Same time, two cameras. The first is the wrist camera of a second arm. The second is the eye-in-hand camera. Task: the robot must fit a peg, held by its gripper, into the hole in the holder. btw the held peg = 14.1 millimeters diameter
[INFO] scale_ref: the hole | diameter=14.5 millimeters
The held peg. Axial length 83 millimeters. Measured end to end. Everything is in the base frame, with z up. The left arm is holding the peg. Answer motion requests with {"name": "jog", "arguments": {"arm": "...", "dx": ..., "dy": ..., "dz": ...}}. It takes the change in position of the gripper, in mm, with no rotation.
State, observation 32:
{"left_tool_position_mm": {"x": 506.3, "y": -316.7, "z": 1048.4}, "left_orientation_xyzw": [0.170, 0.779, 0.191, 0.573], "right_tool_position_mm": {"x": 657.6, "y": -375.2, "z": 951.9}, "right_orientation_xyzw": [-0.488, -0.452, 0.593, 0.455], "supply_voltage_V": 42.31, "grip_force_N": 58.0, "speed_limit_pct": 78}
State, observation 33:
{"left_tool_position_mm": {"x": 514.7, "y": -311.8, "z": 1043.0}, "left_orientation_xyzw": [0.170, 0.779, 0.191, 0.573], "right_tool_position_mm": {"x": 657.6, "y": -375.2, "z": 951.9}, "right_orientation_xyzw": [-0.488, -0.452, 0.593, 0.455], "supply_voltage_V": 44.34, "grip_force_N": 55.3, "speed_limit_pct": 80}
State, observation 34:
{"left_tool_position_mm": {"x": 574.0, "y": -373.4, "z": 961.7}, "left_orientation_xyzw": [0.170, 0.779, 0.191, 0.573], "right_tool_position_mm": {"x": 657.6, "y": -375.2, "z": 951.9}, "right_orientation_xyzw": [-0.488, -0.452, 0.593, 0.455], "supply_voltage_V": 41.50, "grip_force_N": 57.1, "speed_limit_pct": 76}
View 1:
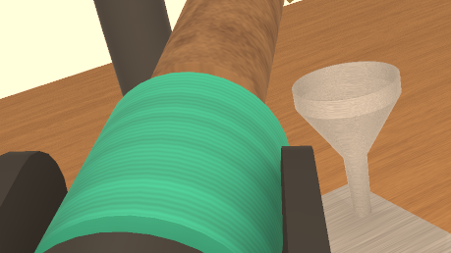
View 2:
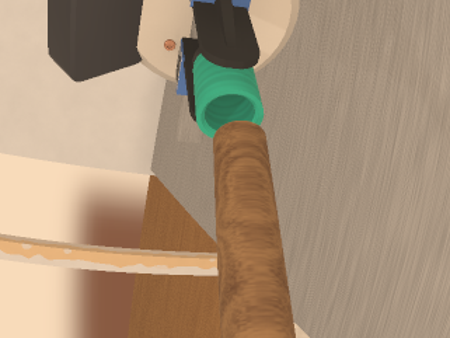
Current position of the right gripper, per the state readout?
{"x": 657.6, "y": -375.2, "z": 951.9}
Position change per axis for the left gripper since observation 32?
{"x": 67.7, "y": -56.7, "z": -86.7}
